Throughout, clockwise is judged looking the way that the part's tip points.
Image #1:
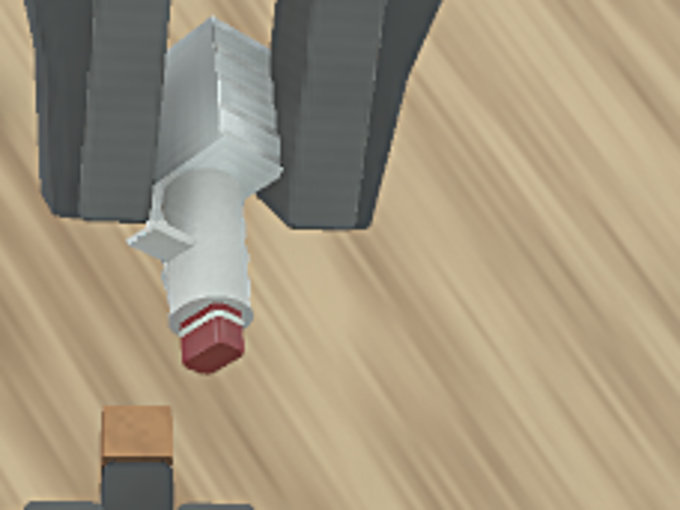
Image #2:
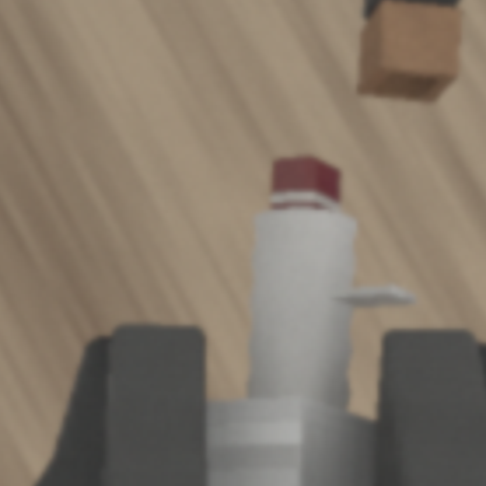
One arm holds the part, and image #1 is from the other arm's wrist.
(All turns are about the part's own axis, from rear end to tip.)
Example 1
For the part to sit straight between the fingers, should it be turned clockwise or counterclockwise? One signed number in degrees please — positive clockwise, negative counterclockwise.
31

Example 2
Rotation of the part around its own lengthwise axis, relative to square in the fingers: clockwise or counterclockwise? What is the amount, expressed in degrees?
31° counterclockwise
